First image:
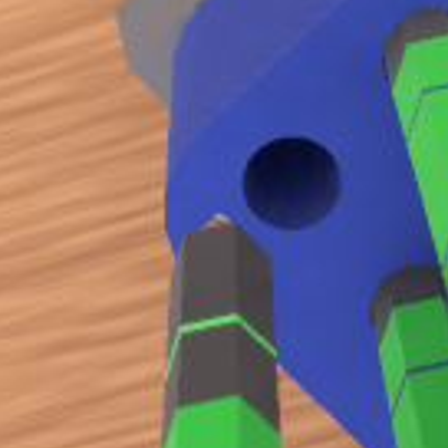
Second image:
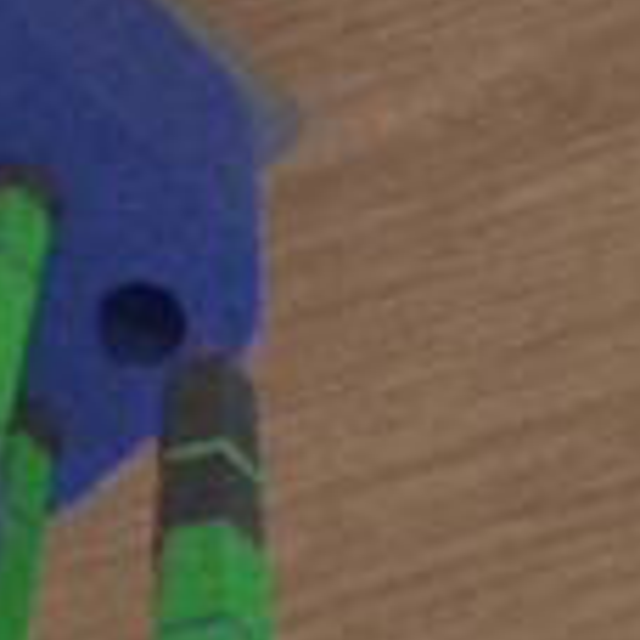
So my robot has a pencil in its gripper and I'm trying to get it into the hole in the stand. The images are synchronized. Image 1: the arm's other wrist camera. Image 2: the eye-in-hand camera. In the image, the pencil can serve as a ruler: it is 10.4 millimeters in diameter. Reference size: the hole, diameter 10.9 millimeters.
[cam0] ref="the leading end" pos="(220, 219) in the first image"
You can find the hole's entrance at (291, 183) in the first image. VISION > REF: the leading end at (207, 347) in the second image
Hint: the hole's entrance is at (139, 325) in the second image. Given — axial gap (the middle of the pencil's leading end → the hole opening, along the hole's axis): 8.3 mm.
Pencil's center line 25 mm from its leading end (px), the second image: (207, 446)
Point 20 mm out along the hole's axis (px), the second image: (133, 403)
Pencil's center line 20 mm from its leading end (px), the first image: (220, 298)

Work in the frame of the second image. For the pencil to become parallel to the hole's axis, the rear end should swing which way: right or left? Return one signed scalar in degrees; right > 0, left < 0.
0
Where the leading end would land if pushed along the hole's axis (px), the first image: (220, 192)

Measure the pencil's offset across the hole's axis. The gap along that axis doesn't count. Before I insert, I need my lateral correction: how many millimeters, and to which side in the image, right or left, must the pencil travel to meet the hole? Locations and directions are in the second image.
7.8 mm, left

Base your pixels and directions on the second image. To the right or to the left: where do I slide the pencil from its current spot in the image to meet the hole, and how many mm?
To the left, 7.8 mm

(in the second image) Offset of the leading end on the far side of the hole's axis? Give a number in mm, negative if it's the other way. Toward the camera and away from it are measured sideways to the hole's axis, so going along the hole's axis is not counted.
-1.4

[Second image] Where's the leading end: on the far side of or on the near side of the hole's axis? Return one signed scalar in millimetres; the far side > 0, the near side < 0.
-1.4

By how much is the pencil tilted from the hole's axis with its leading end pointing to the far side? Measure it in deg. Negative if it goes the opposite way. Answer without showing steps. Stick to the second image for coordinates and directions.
2
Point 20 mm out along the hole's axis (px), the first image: (299, 250)
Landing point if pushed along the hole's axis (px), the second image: (208, 316)

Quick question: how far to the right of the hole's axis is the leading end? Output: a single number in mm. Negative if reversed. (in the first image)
-7.9

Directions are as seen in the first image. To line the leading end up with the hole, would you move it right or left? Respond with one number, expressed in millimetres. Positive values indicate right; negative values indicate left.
7.9

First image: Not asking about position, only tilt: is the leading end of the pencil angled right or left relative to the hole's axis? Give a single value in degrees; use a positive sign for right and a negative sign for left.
0

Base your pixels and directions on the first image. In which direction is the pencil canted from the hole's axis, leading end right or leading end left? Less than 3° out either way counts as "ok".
ok
